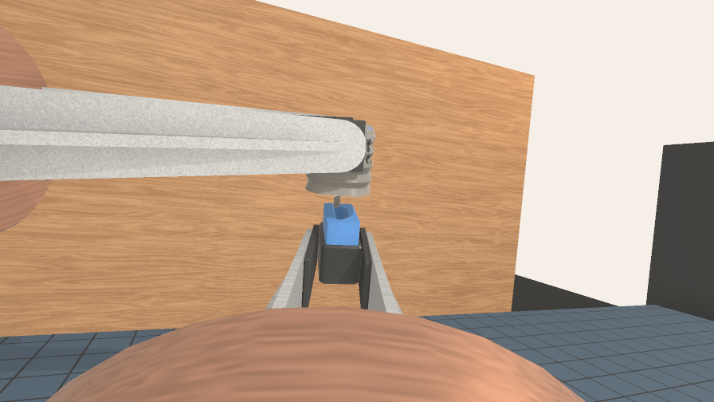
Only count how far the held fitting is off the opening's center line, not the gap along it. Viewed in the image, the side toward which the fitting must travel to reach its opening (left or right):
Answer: Right
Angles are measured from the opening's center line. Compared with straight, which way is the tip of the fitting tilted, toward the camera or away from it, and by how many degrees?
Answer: Away from the camera, 3°
